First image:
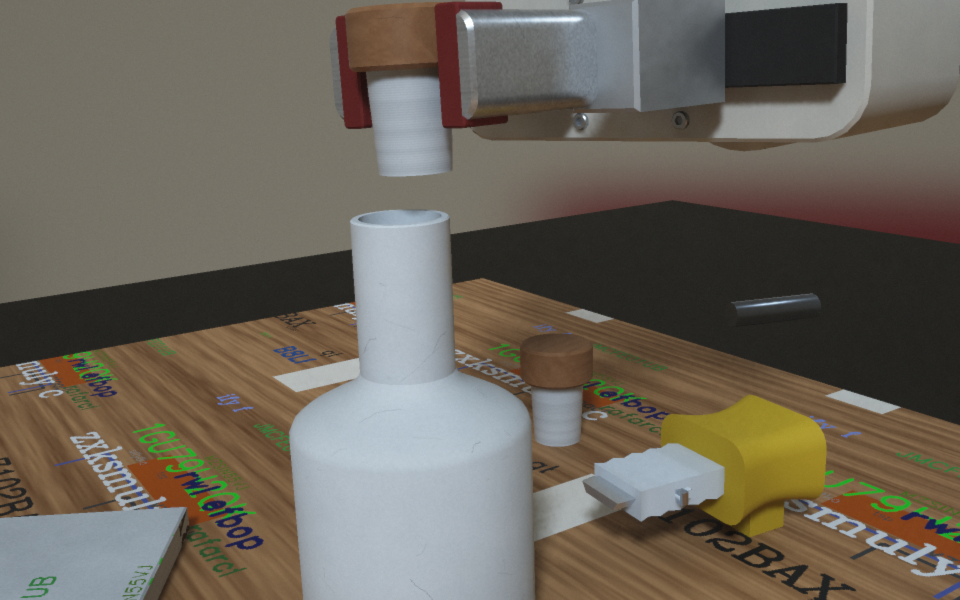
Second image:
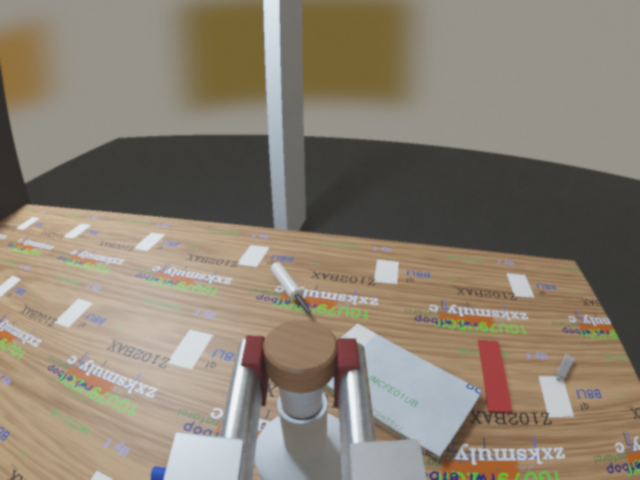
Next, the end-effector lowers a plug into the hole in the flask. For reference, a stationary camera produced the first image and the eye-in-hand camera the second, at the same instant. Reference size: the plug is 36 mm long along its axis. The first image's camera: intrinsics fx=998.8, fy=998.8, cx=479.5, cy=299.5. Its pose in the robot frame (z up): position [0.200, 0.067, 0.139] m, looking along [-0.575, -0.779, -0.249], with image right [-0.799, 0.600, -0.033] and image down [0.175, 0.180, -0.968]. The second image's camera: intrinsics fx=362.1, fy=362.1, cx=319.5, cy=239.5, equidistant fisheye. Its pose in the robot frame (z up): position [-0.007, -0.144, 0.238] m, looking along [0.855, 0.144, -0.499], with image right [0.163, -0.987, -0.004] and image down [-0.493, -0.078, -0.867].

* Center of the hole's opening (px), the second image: [302, 403]

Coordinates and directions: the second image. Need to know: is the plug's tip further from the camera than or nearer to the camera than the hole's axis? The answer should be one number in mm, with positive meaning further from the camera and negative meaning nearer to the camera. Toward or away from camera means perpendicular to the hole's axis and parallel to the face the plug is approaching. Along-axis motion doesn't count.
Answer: -5.5

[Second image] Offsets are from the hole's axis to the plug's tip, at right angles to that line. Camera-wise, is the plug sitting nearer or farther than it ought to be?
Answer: nearer
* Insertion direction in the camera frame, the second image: [0.00, 0.87, 0.50]
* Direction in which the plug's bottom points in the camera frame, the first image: [0.06, 0.97, 0.22]

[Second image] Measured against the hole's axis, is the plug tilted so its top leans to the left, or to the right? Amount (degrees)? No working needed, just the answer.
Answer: Right, 2°

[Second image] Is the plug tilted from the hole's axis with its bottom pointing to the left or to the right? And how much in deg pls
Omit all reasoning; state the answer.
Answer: Left, 2°
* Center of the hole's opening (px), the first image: [399, 217]
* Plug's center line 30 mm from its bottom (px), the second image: [300, 354]
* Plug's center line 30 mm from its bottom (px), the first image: [406, 34]
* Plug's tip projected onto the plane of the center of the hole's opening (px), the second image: [302, 413]
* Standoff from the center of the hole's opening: 9.5 mm
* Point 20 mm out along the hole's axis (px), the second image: [300, 375]
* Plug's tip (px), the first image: [415, 172]
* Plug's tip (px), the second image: [301, 401]
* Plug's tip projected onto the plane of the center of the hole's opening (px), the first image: [417, 213]
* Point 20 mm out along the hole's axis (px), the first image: [395, 126]
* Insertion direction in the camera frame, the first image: [0.03, 0.97, 0.25]

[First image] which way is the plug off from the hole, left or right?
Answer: right
